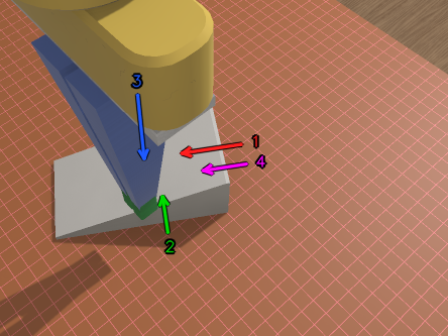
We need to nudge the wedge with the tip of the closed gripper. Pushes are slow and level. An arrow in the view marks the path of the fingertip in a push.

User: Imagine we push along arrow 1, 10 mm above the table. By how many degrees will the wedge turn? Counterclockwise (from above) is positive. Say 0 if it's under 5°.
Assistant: 20
